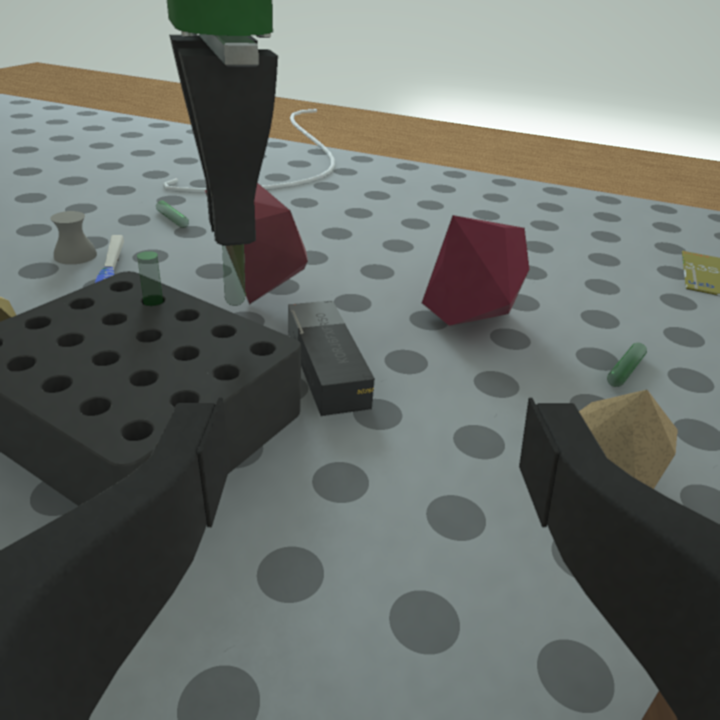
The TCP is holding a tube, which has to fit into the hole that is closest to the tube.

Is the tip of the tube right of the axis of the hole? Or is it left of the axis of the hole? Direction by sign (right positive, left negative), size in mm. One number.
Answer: 5.5

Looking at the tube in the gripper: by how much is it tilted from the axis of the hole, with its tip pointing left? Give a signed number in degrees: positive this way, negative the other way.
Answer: 0.8

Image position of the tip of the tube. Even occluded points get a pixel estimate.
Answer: (235, 304)

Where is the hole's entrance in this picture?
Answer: (223, 331)

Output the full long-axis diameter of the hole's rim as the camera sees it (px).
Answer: 25 px

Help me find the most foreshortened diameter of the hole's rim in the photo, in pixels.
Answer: 12 px

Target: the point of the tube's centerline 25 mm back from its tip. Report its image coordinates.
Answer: (233, 250)

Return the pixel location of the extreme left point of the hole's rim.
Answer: (211, 331)

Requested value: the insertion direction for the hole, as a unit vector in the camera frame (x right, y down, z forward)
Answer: [-0.06, 0.83, 0.55]

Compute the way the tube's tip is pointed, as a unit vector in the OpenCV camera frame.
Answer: [-0.08, 0.83, 0.55]

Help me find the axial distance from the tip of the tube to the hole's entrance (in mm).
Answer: 12.7 mm

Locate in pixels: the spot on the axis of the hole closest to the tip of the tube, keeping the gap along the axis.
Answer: (222, 305)

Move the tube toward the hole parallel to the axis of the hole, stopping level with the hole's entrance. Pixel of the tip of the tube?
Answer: (236, 330)

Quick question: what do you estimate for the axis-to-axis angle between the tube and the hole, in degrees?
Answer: 0.9°
